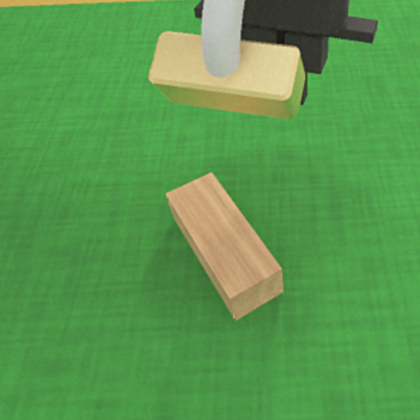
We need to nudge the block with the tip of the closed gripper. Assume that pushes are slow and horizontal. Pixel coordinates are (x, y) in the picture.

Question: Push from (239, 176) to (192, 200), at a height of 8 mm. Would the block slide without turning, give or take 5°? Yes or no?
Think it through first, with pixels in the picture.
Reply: In the picture, it goes mostly left.
The center of mass is at (222, 241). Projected to the push's height, it's at (223, 245).
The push's line passes above the center of mass.
Pushing left, above the center of mass, turns it counterclockwise.
Answer: No
